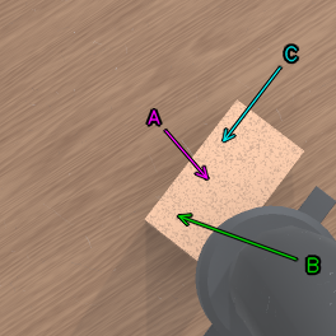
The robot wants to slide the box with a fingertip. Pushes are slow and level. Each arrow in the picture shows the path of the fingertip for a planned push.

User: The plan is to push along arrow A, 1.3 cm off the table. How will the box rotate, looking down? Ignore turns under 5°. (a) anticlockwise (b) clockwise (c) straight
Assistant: c
